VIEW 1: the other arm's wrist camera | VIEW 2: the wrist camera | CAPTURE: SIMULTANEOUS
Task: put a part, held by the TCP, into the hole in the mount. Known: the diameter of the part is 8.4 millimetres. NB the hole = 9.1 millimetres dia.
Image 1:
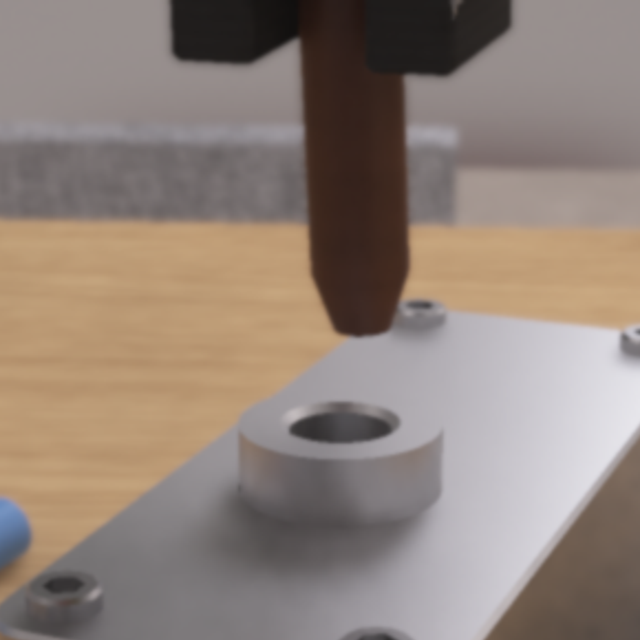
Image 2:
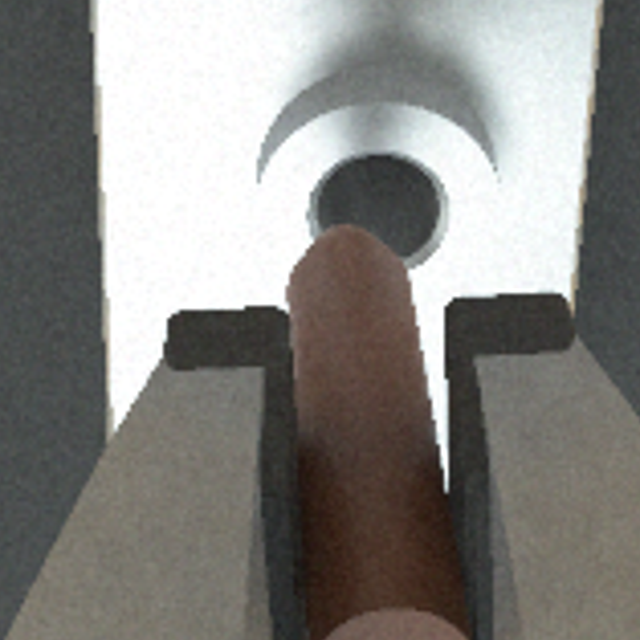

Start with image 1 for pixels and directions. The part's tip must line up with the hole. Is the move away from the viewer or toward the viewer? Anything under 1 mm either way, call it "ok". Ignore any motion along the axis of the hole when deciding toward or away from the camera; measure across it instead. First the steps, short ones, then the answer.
Image 1: leading end at [362, 328], hole at [340, 422]
Image 2: leading end at [344, 256], hole at [378, 215]
Let g be the gap along the axis, d the offset away from image 1's camera, and s the offset to the right in image 1
s ≈ 1.8 mm
In image 1 it looks 7.9 mm out along the axis: 0.94 g + 0.35 d = 7.9
In image 2 it looks 2.7 mm out along the axis: 0.47 g + 0.85 d + 0.25 s = 2.7
Solving: g = 9.3 mm, d = -2.5 mm
So: away
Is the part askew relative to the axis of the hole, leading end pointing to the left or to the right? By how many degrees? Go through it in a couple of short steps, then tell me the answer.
Leading end at [362, 328]
20 mm back along its center line: [353, 89]
If it were straight, that would be at [363, 89]
The difference has a component of 10.6 px to the left
At about 12.47 px/mm, that's 10.6 / 12.47 = 0.9 mm
Its back end leans asin(0.9 / 20) = 3° that way, so its leading end points to the right
So: 3° right
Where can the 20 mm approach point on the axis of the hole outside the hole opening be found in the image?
[341, 196]
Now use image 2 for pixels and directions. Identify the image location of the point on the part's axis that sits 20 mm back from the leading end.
[362, 412]
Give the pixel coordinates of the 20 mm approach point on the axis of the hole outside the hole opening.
[387, 360]
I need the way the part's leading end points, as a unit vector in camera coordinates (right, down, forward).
[-0.03, -0.49, 0.87]
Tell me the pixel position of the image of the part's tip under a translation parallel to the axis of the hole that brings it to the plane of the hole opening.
[342, 193]
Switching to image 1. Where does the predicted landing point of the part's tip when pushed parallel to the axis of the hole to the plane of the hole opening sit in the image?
[361, 432]
